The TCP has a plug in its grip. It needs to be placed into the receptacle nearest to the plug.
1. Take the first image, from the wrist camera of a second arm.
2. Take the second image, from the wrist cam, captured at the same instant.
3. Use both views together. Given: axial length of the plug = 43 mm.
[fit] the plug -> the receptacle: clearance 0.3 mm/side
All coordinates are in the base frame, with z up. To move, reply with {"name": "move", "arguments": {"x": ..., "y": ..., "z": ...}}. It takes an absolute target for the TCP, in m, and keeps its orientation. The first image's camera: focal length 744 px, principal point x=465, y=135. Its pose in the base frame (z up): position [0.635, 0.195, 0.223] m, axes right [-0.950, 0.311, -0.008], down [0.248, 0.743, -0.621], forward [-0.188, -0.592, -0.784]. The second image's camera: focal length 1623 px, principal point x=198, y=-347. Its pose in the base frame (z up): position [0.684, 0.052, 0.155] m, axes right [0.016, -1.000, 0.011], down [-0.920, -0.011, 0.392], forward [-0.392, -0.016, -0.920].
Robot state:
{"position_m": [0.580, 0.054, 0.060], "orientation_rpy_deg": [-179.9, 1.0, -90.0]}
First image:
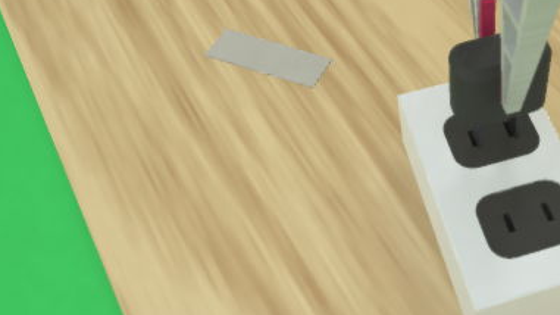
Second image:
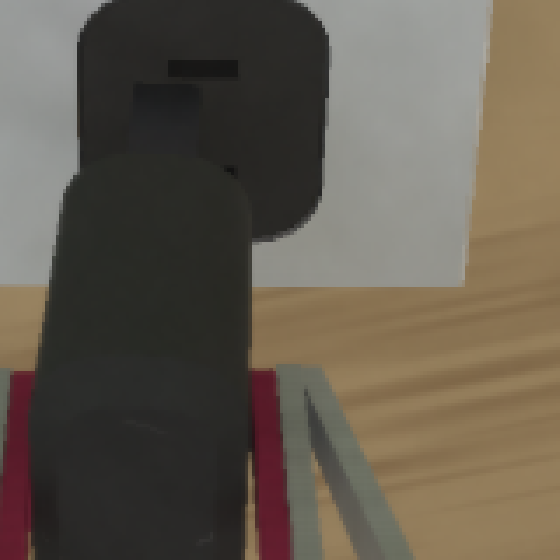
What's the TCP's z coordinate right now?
0.060 m

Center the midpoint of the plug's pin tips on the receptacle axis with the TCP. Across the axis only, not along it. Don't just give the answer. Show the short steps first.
Now at [0.580, 0.054, 0.060]
Move by [0.000, -0.003, 0.000]
x: 0.580 + 0.000 = 0.580
y: 0.054 - 0.003 = 0.051
z: 0.060 + 0.000 = 0.060
=> {"name": "move", "arguments": {"x": 0.580, "y": 0.051, "z": 0.060}}

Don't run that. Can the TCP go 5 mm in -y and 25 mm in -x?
{"name": "move", "arguments": {"x": 0.555, "y": 0.049, "z": 0.060}}

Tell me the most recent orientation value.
[-179.9, 1.0, -90.0]
